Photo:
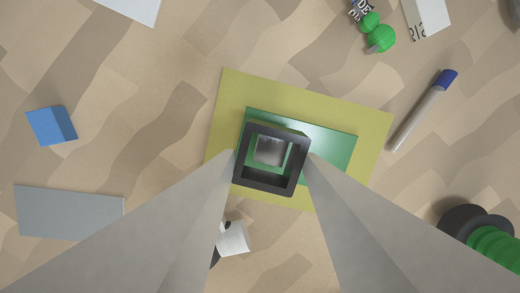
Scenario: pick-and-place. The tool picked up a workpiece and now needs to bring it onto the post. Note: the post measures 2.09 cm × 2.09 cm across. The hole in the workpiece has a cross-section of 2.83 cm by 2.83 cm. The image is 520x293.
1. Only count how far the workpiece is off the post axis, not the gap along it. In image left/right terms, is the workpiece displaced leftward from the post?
Yes
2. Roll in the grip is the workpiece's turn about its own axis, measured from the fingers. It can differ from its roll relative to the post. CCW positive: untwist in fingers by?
+13°
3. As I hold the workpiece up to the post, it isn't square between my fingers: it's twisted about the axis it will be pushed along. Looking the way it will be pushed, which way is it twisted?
Clockwise
